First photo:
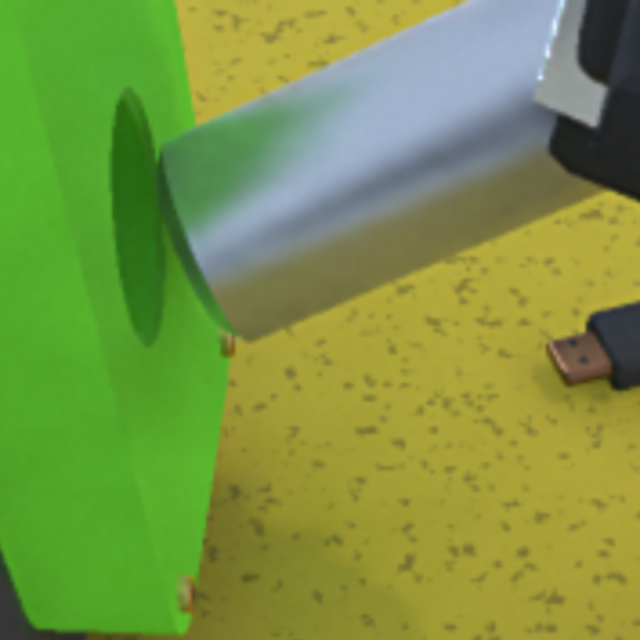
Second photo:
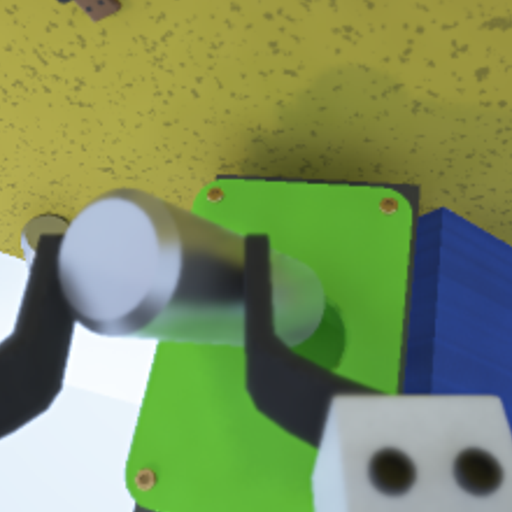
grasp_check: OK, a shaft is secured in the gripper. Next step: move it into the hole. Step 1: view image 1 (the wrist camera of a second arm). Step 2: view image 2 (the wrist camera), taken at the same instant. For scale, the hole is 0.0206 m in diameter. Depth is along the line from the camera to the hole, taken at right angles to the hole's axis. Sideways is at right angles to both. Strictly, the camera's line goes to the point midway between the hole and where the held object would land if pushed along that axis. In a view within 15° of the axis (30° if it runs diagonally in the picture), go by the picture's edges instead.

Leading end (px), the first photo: (193, 252)
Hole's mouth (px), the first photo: (140, 222)
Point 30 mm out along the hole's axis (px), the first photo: (441, 236)
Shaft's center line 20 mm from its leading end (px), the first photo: (369, 174)
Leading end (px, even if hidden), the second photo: (284, 303)
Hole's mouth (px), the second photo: (298, 335)
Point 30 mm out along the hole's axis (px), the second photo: (282, 276)
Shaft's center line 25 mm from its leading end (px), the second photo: (234, 290)
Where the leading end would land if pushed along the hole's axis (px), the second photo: (286, 310)
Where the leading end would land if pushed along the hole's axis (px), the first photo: (156, 250)
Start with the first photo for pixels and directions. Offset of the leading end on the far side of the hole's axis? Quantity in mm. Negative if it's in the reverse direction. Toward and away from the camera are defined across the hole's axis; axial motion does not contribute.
6.2
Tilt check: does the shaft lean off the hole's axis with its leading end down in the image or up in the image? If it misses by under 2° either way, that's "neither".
Down
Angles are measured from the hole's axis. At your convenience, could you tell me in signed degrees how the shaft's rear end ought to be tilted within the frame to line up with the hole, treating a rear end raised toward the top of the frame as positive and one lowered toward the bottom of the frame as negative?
-23°
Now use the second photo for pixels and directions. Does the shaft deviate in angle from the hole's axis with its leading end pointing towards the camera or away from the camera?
Away
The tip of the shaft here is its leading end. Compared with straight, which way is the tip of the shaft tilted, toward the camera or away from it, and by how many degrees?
Away from the camera, 13°
